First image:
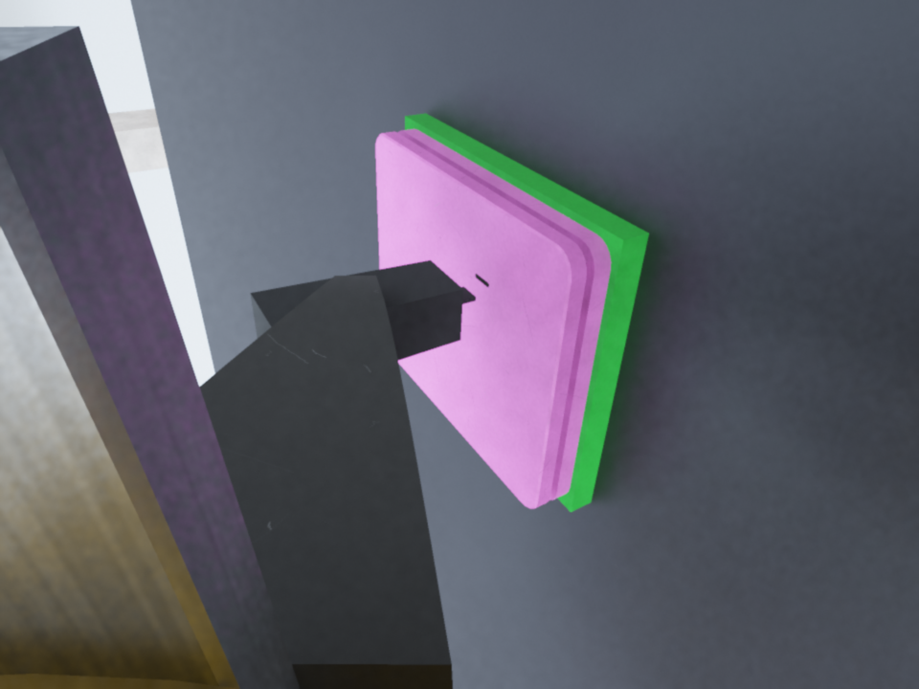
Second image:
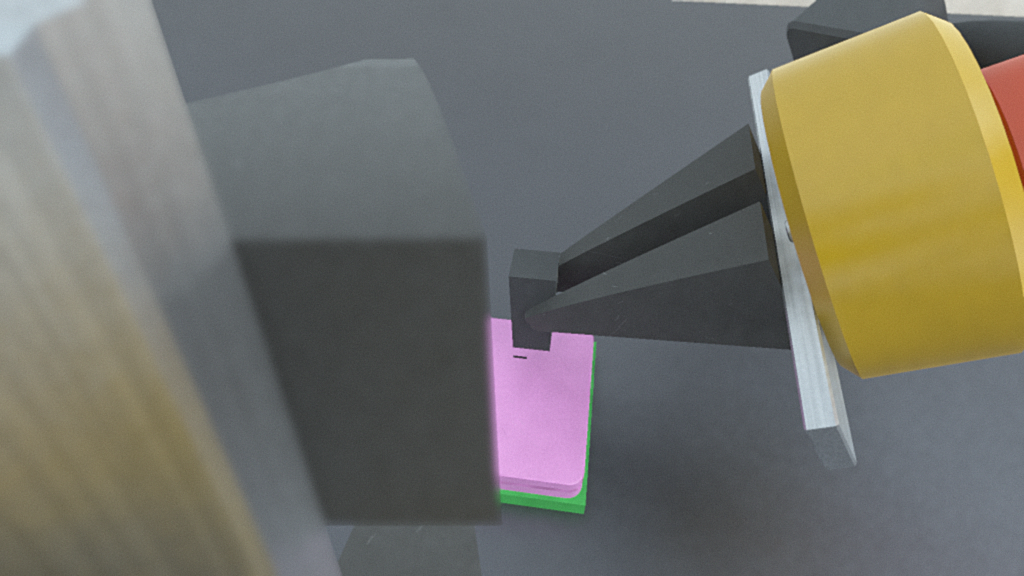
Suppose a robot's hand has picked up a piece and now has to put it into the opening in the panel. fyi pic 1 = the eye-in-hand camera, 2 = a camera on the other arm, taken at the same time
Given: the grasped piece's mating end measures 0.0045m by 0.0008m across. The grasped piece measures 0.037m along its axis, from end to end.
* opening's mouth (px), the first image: (482, 280)
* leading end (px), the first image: (469, 293)
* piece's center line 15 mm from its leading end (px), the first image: (394, 312)
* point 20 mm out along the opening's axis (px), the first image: (386, 305)
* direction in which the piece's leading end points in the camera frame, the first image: [0.86, -0.25, 0.44]
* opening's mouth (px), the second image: (520, 357)
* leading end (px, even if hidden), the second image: (532, 347)
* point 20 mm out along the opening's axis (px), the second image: (521, 317)
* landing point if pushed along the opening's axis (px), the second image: (532, 357)
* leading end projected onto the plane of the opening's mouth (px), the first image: (494, 286)

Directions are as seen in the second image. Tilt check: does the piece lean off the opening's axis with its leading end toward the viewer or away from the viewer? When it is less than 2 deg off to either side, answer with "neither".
neither

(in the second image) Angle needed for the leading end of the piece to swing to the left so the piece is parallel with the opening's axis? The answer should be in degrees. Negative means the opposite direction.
1
